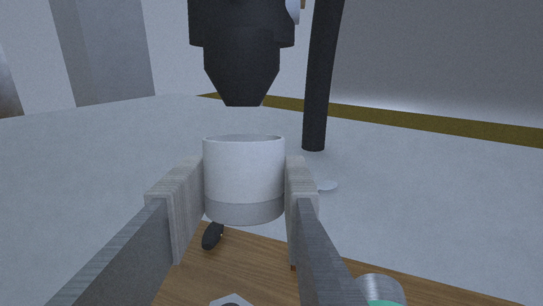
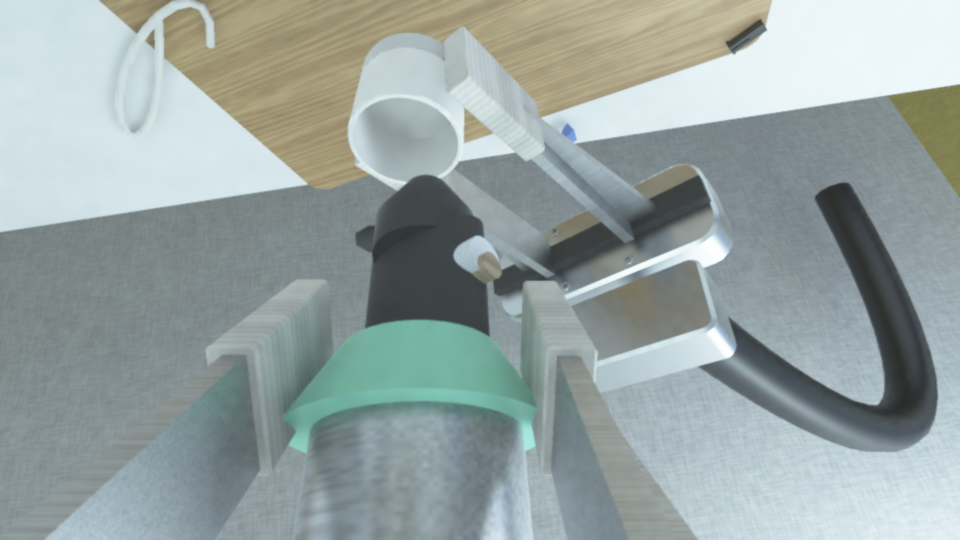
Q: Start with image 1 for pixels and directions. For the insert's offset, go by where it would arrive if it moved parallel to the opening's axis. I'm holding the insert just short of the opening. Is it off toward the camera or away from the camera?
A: It's off toward the camera.

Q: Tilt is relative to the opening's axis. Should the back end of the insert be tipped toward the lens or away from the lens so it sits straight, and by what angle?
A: Away from the lens, 2.7°

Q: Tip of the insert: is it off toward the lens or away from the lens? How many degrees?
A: Away from the lens, 2.7°

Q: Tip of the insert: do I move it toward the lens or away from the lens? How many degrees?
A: Toward the lens, 2.7°
